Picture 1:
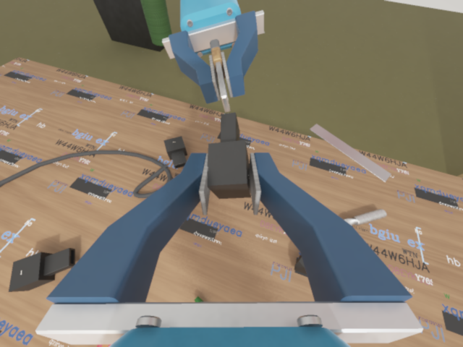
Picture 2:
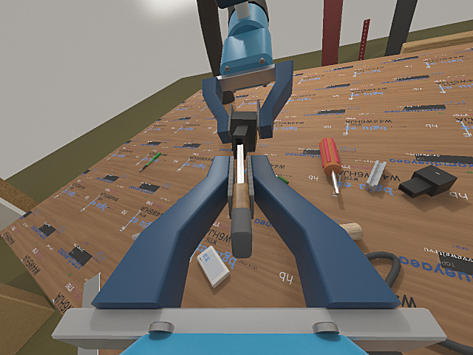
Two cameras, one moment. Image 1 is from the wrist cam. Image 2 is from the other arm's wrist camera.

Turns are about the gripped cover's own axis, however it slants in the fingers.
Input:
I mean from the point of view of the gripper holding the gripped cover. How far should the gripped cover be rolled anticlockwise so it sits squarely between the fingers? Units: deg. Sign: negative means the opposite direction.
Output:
-10
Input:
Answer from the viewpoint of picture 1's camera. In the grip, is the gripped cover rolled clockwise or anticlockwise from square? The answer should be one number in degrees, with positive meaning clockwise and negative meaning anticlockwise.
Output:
-10
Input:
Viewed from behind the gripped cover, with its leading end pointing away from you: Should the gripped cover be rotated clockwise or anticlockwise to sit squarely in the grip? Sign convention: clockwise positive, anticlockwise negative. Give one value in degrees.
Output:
10
